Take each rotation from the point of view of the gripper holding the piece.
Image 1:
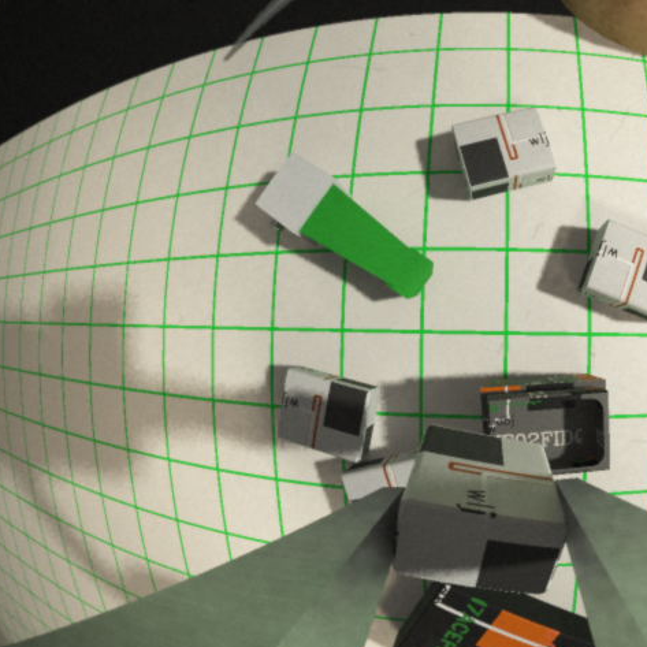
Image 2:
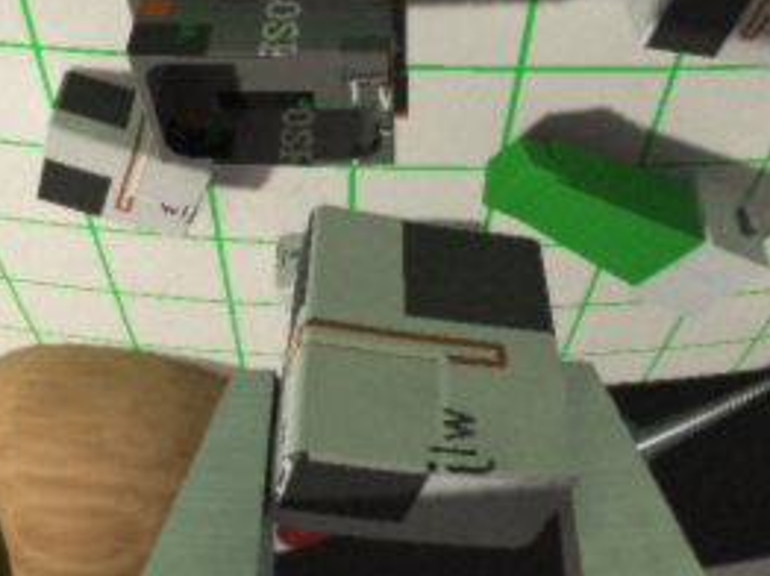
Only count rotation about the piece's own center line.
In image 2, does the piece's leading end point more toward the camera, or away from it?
Away

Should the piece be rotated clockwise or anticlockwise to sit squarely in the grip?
Anticlockwise

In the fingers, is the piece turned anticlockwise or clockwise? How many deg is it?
Clockwise, 15°
